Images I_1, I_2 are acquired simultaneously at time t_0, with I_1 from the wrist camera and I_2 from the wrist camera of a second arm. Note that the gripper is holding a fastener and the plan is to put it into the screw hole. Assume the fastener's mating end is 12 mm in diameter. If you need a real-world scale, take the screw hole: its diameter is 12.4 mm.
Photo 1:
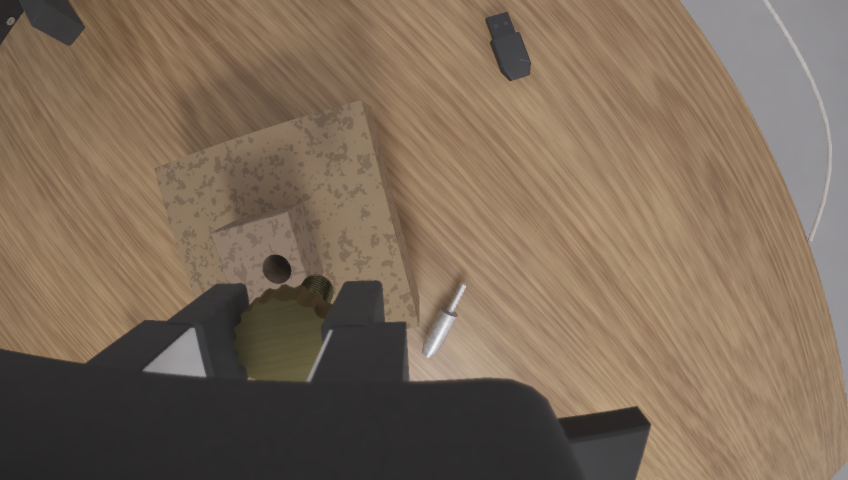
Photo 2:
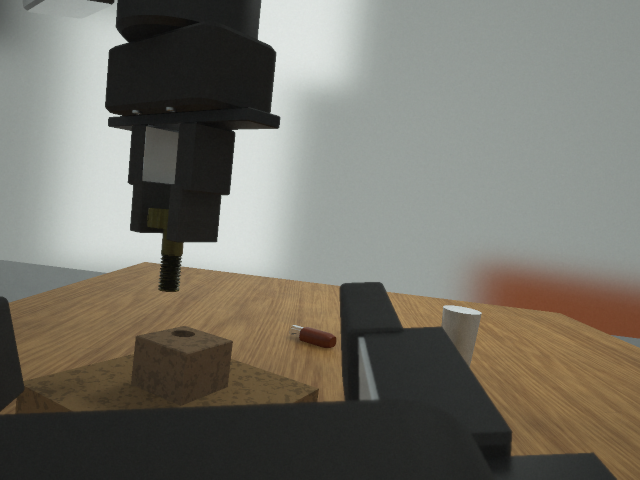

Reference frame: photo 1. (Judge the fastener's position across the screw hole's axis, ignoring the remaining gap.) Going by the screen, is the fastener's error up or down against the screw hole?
The error is down on the screen.
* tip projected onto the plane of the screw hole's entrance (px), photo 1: (328, 273)
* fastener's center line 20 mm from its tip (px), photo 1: (305, 312)
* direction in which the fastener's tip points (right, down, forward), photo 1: [-0.04, -0.23, 0.97]
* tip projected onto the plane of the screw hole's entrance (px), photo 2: (165, 323)
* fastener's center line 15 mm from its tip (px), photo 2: (171, 263)

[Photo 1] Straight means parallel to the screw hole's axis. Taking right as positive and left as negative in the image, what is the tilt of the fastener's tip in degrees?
-2°

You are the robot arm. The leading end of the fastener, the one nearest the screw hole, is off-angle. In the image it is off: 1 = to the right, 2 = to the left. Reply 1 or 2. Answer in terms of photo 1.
2

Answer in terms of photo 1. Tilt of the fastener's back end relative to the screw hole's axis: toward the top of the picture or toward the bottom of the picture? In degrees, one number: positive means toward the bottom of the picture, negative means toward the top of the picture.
0
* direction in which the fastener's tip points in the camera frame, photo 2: [-0.10, 0.99, 0.04]
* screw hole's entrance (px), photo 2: (183, 333)
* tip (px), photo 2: (168, 290)
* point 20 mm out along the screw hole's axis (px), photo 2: (187, 296)
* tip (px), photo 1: (317, 289)
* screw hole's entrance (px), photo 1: (276, 269)
